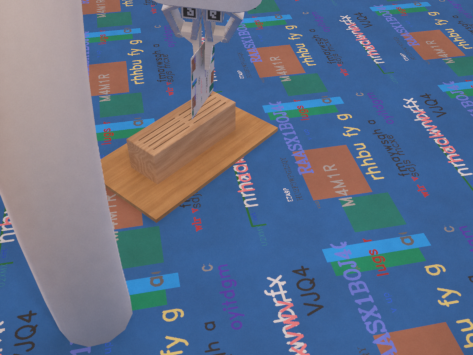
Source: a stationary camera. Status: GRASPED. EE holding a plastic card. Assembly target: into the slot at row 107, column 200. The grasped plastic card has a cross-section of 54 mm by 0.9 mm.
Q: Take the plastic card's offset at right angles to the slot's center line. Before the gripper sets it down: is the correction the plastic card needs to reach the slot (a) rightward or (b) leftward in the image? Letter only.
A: b
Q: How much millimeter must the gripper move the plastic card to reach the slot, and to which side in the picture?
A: 3 mm to the left
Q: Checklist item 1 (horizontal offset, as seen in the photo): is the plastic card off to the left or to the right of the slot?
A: Right
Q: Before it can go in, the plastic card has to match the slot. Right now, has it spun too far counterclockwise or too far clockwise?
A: counterclockwise
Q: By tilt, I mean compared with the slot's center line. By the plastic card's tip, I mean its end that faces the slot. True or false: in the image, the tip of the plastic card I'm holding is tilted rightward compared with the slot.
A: False
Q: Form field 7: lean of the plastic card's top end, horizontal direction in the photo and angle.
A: Right, 2°
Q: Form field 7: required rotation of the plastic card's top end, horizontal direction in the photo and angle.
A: Left, 2°
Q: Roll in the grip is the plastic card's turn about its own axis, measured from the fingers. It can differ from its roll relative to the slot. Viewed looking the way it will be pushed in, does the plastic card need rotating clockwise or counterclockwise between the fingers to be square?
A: counterclockwise
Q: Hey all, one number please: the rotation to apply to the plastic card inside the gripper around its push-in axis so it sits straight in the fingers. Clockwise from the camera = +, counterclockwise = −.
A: -18°
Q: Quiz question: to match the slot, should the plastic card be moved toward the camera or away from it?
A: Away from it
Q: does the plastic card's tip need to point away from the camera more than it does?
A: no
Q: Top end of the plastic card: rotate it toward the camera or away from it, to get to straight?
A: Away
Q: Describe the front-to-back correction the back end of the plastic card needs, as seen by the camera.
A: Leaning away from the camera
